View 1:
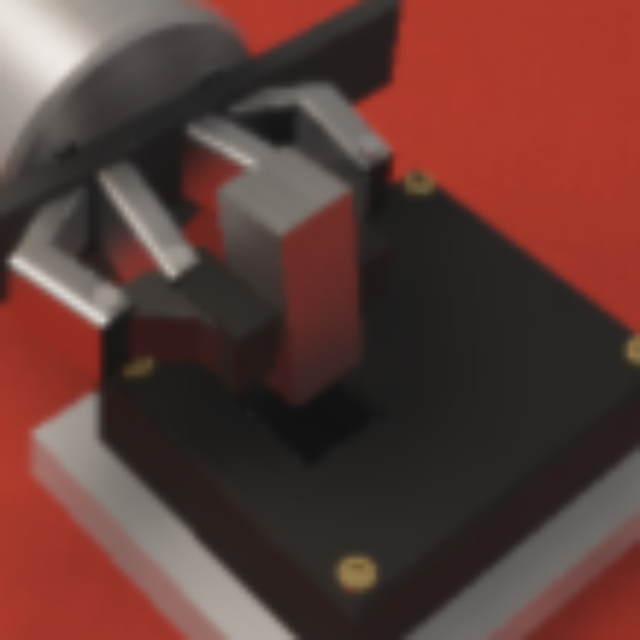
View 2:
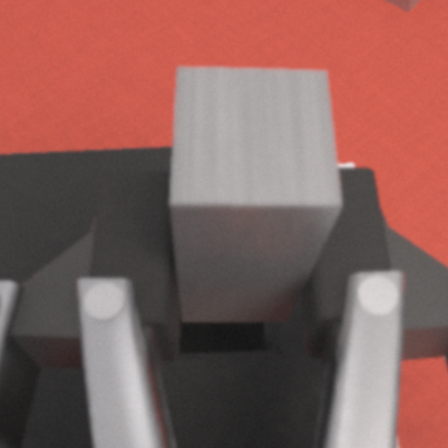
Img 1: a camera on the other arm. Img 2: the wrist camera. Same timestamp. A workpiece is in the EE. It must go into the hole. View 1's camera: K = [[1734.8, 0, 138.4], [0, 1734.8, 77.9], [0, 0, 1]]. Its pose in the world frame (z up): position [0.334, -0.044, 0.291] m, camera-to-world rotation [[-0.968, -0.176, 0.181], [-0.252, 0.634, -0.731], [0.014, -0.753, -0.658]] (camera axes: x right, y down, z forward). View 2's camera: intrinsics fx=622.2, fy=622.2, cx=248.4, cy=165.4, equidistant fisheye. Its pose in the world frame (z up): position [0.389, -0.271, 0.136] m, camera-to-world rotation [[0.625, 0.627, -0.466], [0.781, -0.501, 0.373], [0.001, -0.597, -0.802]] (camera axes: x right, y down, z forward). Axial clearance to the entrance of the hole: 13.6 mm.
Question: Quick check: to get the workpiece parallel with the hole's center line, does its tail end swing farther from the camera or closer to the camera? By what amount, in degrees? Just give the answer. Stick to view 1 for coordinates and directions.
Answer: closer, 2 degrees

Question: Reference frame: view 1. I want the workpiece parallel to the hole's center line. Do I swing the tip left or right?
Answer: left

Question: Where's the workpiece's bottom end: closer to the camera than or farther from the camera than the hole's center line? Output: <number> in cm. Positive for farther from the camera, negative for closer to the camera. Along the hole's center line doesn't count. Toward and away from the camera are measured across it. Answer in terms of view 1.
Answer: -0.14

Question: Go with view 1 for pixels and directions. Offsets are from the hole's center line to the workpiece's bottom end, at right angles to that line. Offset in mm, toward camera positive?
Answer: 1.4 mm
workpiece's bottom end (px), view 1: (299, 360)
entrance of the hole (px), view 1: (310, 404)
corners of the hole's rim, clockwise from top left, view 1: (243, 398), (312, 352), (378, 410), (309, 459)
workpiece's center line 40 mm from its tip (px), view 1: (284, 193)
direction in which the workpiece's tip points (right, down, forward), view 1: [0.12, 0.79, 0.61]
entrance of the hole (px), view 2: (217, 302)
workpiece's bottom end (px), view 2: (233, 273)
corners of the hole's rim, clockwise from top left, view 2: (168, 260), (264, 256), (271, 347), (167, 350)
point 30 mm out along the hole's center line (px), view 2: (208, 210)
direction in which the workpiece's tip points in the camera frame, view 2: [-0.07, 0.49, 0.87]
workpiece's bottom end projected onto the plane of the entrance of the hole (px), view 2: (235, 308)
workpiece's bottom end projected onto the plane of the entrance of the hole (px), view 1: (293, 408)

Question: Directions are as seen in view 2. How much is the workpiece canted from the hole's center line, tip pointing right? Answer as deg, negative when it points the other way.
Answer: -3

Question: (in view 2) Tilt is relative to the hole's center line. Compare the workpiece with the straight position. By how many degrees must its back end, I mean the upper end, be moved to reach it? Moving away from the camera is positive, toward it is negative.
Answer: +8°
